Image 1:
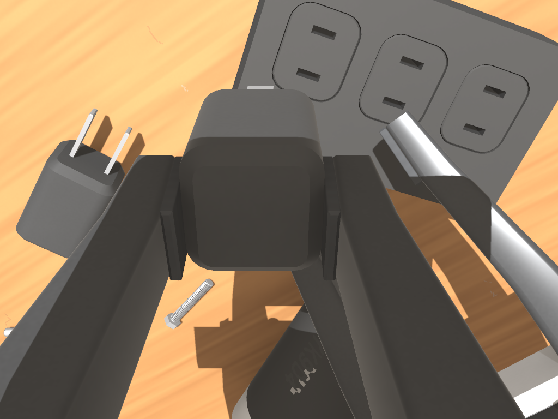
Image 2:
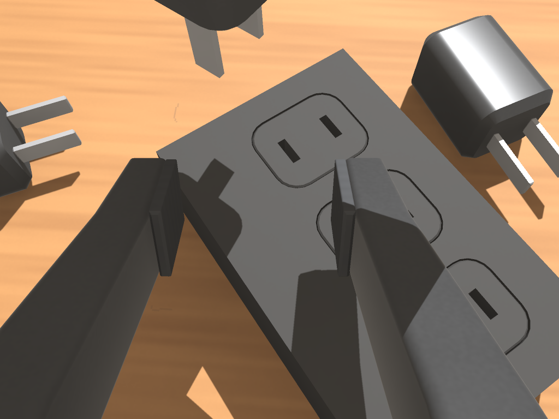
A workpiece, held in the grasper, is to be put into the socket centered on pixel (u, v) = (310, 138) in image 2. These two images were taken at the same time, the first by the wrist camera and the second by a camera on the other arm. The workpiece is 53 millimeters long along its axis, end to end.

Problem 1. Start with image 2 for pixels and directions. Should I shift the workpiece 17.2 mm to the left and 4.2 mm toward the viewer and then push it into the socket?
Not yet. That move goes the wrong way. Twist the workpiece 19° clockwise, as seen from its back end. Move the workpiece 17.2 mm to the right and 4.2 mm toward the viewer. Then slide it straight in.
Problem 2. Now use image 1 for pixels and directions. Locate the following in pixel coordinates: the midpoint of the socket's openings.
[315, 54]
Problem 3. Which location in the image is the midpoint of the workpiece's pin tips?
[261, 113]
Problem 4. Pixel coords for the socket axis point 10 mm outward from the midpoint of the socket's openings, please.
[319, 63]
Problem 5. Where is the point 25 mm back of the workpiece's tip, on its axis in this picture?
[257, 153]
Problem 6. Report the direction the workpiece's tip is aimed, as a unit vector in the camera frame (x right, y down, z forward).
[0.00, -0.49, 0.87]
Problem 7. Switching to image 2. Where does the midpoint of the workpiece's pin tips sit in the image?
[230, 50]
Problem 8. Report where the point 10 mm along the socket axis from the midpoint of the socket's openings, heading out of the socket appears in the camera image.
[311, 114]
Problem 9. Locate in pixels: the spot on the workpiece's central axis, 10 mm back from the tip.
[224, 12]
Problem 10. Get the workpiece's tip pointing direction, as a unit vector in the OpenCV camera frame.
[0.03, 0.45, 0.89]
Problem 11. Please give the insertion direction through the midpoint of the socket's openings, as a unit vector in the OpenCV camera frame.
[0.01, 0.42, 0.91]
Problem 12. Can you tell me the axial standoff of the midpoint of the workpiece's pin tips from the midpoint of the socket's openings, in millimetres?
27.6 mm
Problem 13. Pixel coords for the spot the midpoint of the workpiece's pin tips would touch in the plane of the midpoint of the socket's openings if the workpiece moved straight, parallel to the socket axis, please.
[240, 126]
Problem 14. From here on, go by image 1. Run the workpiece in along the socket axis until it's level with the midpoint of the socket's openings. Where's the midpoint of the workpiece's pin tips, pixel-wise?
[260, 80]
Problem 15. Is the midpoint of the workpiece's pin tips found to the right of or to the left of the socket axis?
Left
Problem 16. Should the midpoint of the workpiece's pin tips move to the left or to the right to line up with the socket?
Right
